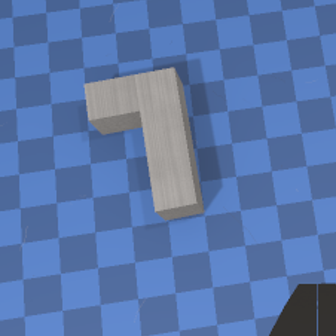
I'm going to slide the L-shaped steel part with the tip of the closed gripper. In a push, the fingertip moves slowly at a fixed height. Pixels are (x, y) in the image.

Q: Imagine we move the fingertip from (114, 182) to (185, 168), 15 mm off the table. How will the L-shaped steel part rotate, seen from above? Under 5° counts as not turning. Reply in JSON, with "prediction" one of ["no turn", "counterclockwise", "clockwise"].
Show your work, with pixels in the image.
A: In the image, it goes mostly right.
The center of mass is at (156, 133). Projected to the push's height, it's at (153, 130).
The push's line passes below the center of mass.
Pushing right, below the center of mass, turns it counterclockwise.
Answer: {"prediction": "counterclockwise"}
